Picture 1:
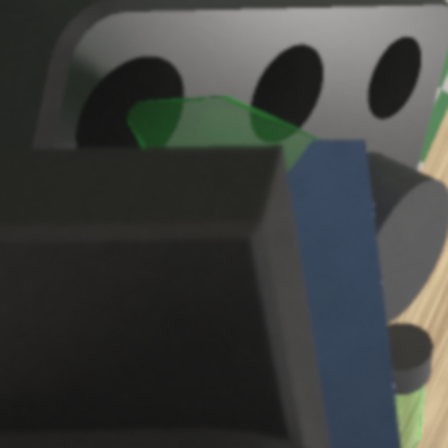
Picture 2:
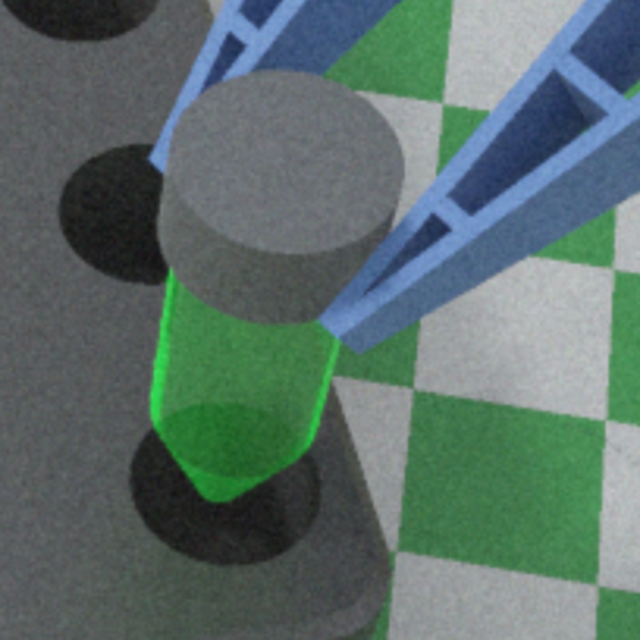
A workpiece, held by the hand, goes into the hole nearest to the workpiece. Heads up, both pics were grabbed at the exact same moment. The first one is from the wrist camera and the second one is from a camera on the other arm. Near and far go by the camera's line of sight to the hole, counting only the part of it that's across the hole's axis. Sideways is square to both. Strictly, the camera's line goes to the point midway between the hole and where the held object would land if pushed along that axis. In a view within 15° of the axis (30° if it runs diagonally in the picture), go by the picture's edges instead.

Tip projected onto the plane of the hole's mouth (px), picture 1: [138, 113]
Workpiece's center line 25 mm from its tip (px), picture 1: [246, 169]
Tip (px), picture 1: [138, 114]
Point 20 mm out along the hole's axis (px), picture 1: [217, 160]
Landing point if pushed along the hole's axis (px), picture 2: [217, 486]
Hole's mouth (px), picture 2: [225, 482]
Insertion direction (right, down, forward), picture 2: [0.00, 0.54, 0.84]
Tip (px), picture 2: [218, 485]
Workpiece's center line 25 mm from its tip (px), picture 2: [245, 356]
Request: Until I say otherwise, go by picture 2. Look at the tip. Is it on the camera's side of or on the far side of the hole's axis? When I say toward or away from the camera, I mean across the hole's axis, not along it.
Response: Camera's side
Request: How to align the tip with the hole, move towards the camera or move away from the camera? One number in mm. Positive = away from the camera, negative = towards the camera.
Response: 1
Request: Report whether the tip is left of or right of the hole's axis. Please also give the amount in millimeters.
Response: 1 mm left
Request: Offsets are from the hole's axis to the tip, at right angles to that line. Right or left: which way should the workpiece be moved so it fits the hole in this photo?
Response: right
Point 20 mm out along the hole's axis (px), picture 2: [247, 381]
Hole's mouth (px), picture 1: [133, 116]
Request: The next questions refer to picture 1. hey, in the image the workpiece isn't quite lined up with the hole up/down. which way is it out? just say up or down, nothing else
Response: up
